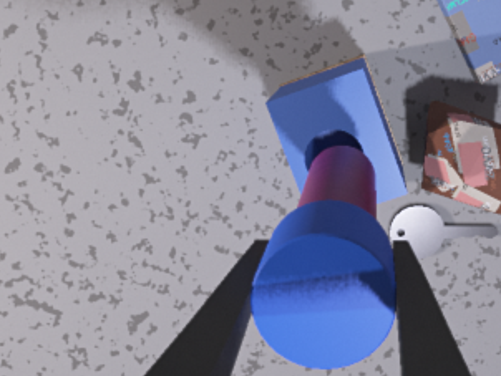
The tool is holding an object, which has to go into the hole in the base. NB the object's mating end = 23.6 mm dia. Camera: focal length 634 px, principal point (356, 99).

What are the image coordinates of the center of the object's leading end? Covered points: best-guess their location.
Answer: (342, 176)
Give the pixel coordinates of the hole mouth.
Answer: (334, 158)
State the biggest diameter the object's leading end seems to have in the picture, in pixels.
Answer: 55 px
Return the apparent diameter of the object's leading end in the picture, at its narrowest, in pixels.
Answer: 53 px
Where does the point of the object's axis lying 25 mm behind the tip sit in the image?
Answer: (339, 199)
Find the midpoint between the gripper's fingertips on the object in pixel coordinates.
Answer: (332, 246)
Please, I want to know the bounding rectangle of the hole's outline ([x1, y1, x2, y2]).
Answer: [304, 129, 364, 187]
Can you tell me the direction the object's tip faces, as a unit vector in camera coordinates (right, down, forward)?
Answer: [0.02, -0.17, 0.99]
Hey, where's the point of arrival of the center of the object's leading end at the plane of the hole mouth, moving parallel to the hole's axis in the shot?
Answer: (345, 156)
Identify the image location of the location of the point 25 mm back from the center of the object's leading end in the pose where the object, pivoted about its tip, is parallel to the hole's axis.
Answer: (339, 199)
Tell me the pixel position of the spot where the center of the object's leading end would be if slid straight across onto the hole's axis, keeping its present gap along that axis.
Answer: (330, 178)
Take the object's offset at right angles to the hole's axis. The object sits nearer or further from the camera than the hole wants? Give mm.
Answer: Nearer, 2 mm.
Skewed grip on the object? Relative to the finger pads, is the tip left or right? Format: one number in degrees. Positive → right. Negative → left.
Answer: 0.0
